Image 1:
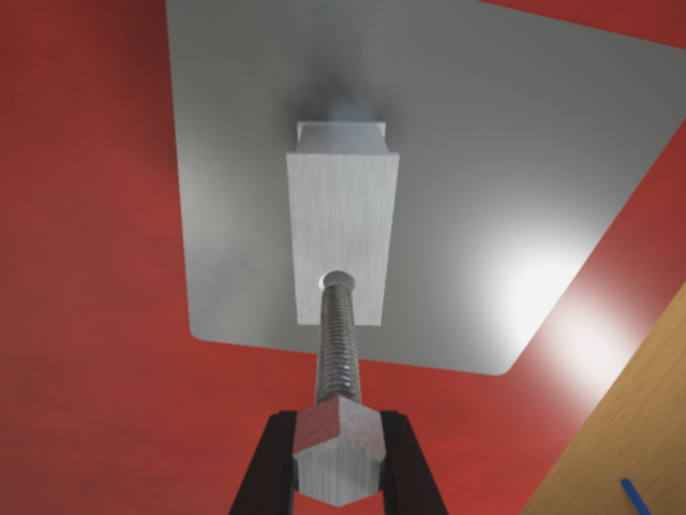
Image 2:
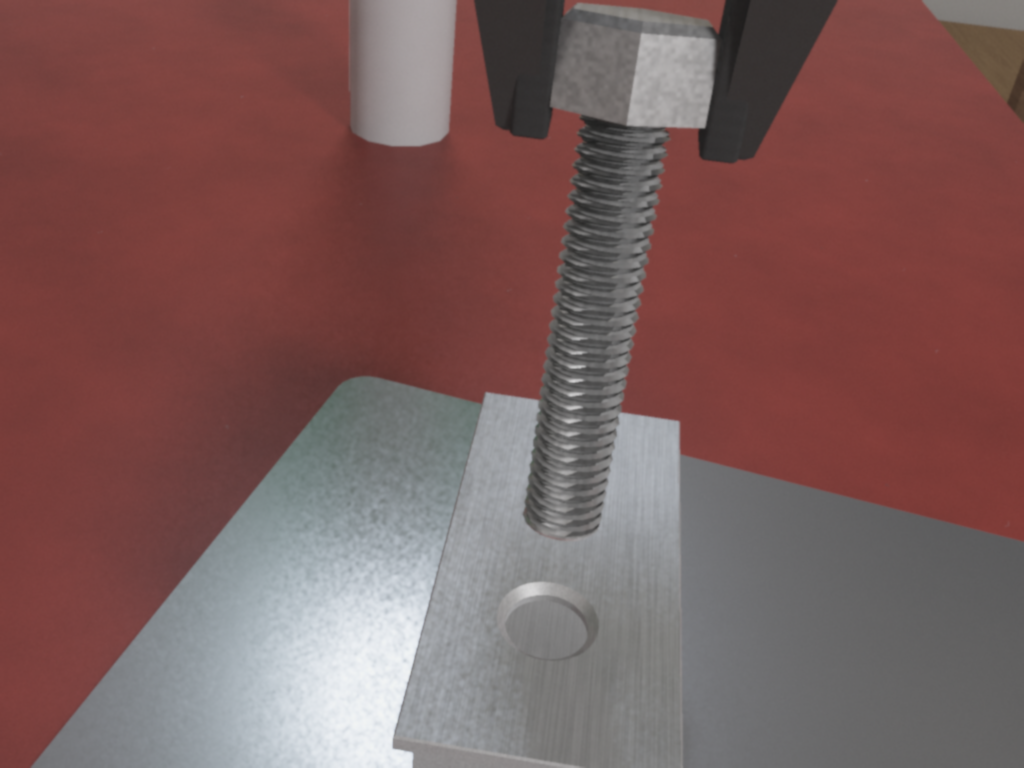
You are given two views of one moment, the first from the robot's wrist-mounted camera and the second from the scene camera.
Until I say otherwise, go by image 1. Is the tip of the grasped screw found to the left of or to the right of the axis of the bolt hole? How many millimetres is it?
Left, 0.2 mm

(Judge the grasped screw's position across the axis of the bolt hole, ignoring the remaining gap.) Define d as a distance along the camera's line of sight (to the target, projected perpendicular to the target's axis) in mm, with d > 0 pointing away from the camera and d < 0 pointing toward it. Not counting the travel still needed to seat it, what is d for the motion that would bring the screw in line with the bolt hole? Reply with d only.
8.6

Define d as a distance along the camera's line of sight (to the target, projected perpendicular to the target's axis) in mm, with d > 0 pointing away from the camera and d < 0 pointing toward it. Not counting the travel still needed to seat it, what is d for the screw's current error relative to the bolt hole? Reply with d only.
-8.6

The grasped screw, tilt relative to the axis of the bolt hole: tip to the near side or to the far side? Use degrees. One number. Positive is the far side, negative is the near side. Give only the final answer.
+10

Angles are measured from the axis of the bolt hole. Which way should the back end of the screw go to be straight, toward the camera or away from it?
Away from the camera, by 10°.
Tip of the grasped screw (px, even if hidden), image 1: [336, 295]
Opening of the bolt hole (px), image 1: [337, 284]
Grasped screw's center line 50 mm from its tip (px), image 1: [337, 361]
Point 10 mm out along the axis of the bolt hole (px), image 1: [337, 295]
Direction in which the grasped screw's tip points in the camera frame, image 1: [-0.01, -0.41, 0.91]
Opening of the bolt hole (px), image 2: [547, 619]
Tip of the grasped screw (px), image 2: [561, 521]
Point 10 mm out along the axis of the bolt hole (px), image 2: [553, 585]
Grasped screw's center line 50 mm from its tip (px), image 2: [599, 286]
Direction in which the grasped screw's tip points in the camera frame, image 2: [-0.12, 0.90, 0.42]
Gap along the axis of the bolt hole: 19.5 mm
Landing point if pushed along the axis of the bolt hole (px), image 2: [550, 589]
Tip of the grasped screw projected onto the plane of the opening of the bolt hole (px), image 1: [336, 272]
